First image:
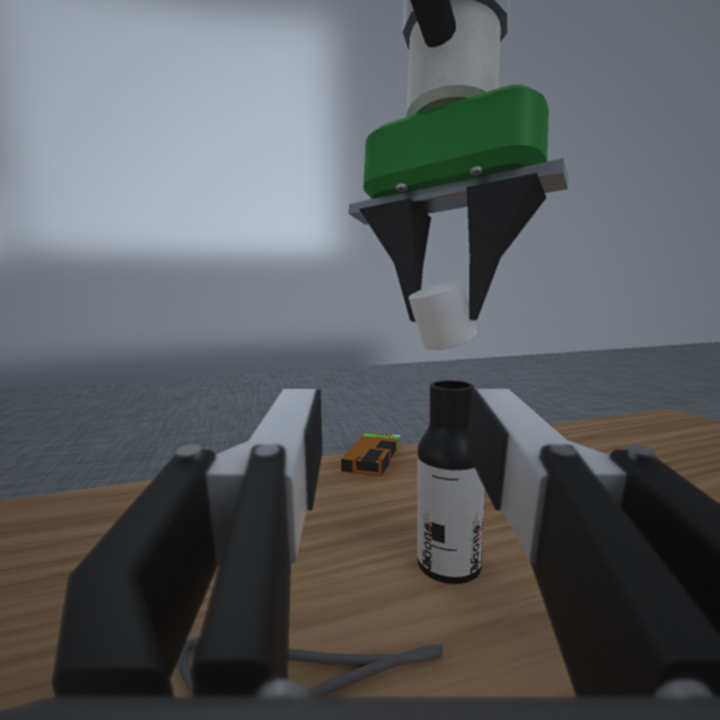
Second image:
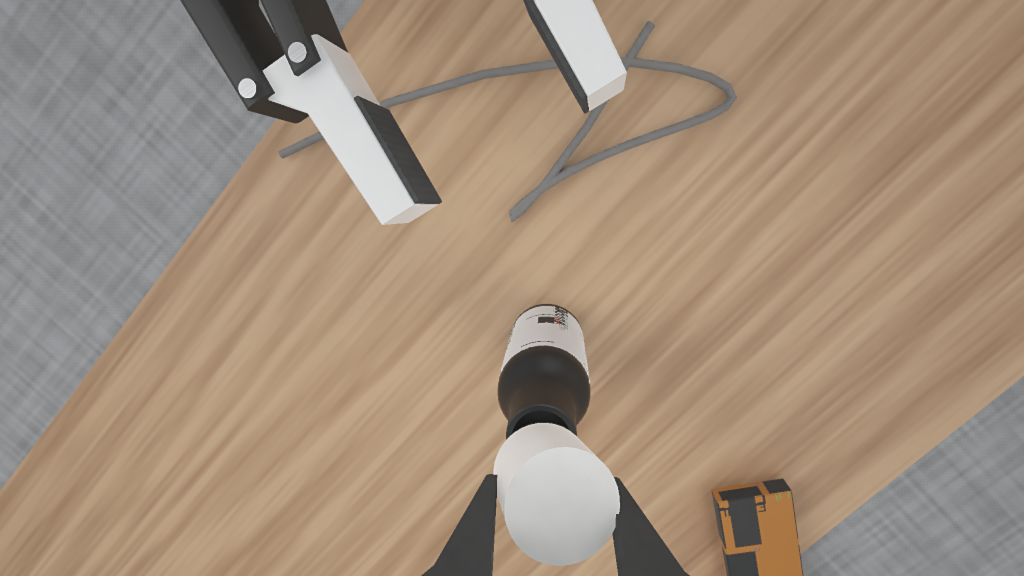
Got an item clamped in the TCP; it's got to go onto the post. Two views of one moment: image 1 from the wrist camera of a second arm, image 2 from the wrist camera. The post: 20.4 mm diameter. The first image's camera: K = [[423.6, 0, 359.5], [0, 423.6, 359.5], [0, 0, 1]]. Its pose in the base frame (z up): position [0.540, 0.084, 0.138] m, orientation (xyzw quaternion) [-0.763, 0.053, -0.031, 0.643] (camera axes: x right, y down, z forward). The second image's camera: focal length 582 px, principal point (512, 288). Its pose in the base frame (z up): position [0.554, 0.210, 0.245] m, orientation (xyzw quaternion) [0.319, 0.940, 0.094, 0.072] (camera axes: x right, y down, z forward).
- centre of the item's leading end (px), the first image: (449, 340)
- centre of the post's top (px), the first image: (451, 384)
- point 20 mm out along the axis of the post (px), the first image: (452, 342)
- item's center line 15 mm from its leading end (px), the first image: (441, 309)
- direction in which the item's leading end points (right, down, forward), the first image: [0.31, 0.91, 0.26]
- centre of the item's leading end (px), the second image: (542, 471)
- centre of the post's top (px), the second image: (541, 437)
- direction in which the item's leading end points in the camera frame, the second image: [-0.13, 0.02, 0.99]
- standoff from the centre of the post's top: 21.2 mm
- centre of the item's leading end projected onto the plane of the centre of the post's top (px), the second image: (543, 432)
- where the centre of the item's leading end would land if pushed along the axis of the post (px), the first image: (449, 385)
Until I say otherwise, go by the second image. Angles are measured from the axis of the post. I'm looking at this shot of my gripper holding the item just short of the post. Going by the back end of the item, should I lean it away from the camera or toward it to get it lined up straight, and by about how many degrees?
Away from the camera, 15°
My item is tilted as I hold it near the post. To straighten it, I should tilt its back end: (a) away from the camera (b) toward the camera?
a
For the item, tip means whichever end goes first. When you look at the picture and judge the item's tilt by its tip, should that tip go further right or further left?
The tip should go further right.
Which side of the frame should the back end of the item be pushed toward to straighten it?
Left
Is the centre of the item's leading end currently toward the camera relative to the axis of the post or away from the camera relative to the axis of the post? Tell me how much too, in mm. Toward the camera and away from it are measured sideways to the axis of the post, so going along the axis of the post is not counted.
1.7 mm toward
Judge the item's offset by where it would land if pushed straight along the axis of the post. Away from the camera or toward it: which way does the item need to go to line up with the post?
away
